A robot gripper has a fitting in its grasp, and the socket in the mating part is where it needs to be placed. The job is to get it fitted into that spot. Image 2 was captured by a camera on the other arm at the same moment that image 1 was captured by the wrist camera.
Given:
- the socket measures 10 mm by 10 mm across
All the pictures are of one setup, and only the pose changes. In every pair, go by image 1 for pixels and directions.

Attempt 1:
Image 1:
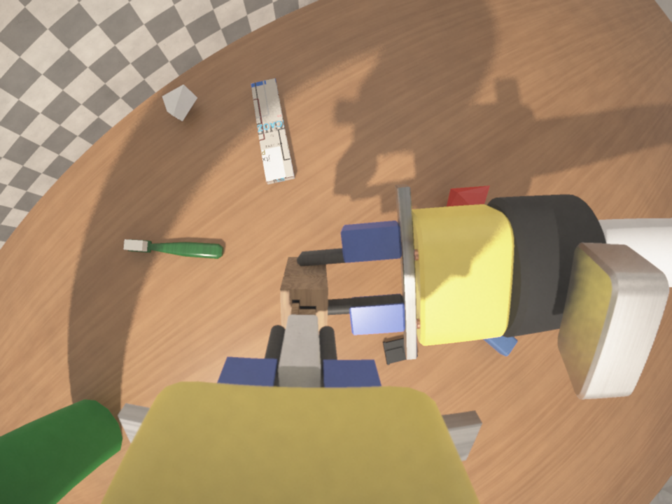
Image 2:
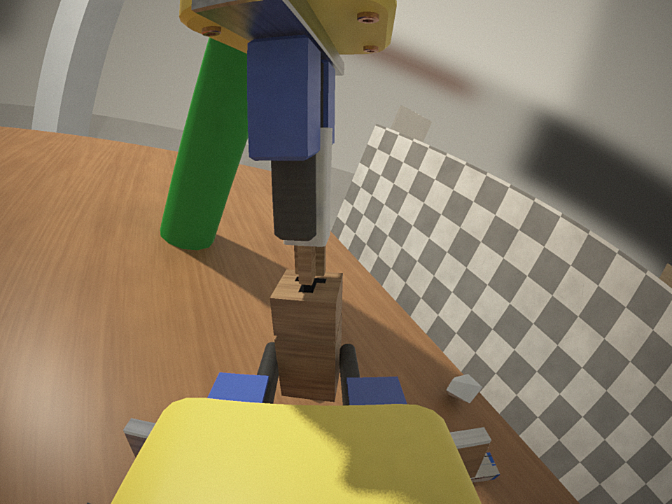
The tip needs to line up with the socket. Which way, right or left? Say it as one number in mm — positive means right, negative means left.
0.0
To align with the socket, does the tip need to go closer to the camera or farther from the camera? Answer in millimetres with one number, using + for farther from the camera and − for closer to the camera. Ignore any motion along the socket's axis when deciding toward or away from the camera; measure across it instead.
0.0
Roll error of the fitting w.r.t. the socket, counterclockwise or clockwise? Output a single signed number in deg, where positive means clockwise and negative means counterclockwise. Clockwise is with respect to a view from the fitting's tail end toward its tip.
0.0
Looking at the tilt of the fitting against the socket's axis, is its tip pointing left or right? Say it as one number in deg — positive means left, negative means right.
0.0
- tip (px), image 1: [303, 313]
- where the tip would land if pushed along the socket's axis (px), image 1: [304, 310]

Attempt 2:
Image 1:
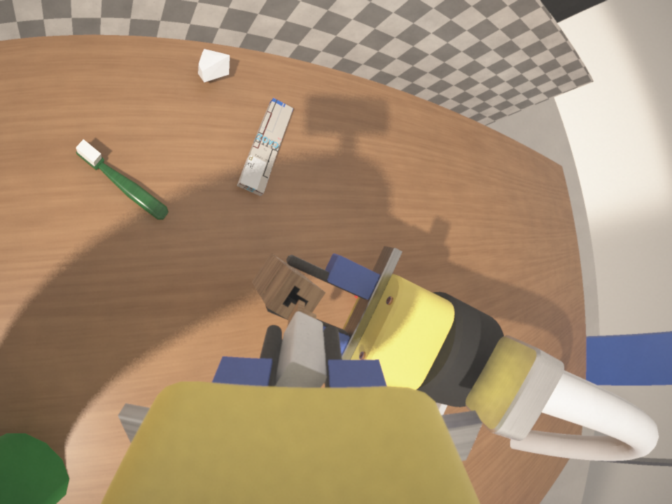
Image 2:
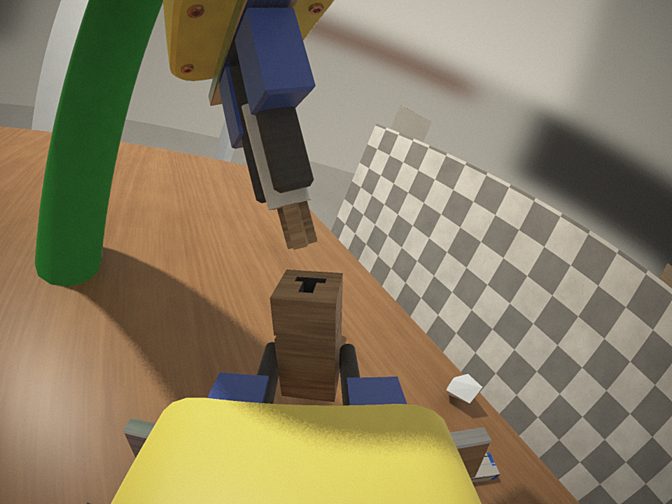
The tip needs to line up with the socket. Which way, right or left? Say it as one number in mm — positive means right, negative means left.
1.2
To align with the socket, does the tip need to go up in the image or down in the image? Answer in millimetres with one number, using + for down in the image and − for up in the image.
-1.4
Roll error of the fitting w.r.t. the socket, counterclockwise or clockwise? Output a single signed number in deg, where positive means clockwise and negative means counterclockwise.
-9.3
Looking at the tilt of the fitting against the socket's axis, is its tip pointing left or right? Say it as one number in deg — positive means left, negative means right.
-20.1
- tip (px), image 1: [304, 313]
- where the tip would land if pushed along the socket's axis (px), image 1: [294, 303]

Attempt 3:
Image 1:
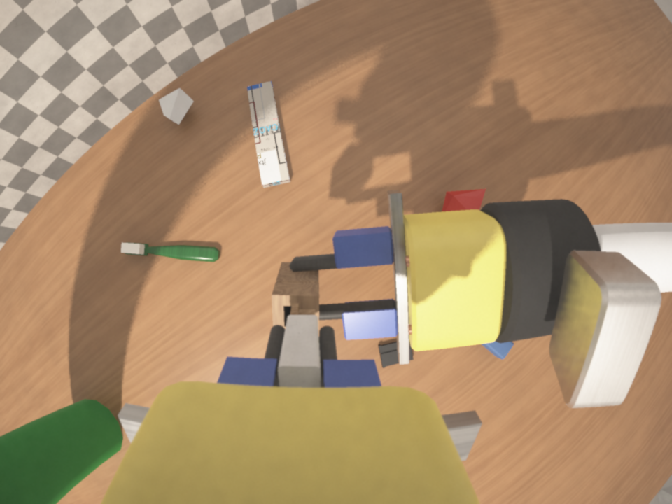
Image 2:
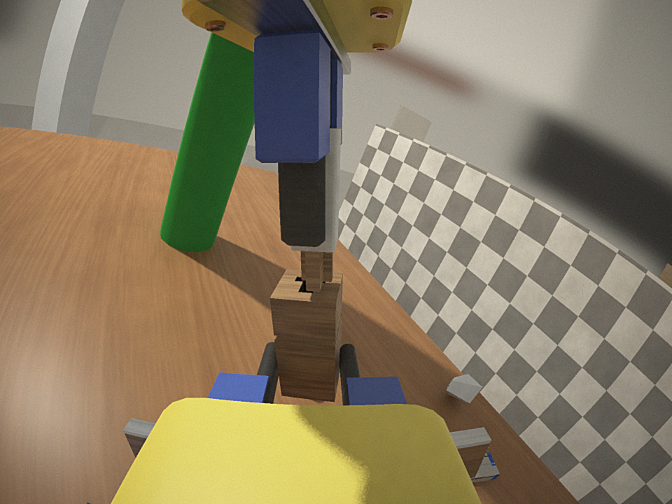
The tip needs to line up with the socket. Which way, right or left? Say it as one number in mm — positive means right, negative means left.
-3.4
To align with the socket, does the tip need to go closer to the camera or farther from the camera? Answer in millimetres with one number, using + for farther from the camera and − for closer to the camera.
3.3
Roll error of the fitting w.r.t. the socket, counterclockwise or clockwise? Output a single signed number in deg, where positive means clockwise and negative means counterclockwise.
-1.0
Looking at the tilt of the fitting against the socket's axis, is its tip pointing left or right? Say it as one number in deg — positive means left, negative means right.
0.0
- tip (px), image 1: [303, 313]
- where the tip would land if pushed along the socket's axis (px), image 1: [304, 310]
